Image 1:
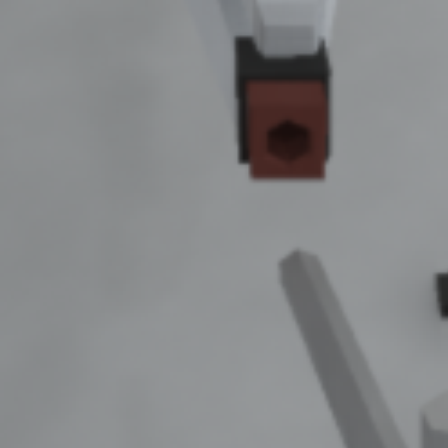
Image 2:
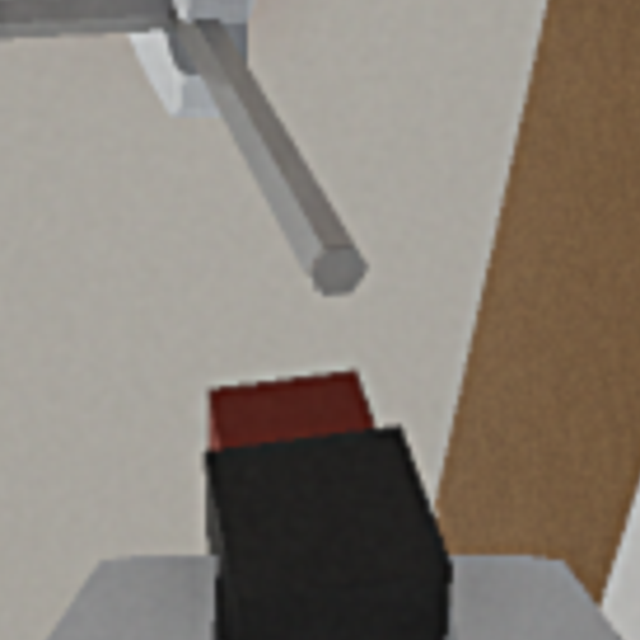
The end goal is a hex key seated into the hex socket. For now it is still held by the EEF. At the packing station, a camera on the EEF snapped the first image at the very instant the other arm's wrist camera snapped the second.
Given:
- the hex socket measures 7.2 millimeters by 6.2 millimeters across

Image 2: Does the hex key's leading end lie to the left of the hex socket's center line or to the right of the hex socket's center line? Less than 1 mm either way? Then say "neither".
right

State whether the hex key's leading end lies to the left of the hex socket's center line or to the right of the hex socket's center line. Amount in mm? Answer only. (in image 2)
right, 9.0 mm

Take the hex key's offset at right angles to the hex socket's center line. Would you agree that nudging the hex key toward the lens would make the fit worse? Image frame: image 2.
No

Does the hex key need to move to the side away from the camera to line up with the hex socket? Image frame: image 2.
No

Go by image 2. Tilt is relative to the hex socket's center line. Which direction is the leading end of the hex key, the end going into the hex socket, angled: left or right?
right

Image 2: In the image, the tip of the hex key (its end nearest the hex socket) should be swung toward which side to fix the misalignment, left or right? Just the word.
left

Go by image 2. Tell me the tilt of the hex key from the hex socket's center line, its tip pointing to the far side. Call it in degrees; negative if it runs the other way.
-6

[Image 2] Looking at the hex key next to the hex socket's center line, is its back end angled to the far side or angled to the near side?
far side
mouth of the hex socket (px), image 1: (288, 143)
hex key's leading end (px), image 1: (298, 267)
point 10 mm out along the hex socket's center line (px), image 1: (292, 174)
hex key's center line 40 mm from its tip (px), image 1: (369, 433)
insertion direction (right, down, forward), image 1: [-0.14, -0.51, 0.85]
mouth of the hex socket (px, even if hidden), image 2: (281, 427)
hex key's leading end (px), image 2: (338, 272)
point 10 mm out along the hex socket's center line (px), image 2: (260, 350)
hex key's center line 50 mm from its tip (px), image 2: (224, 72)
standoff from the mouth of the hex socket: 19.9 mm
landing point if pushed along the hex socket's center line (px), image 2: (389, 414)
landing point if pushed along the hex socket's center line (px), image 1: (289, 199)
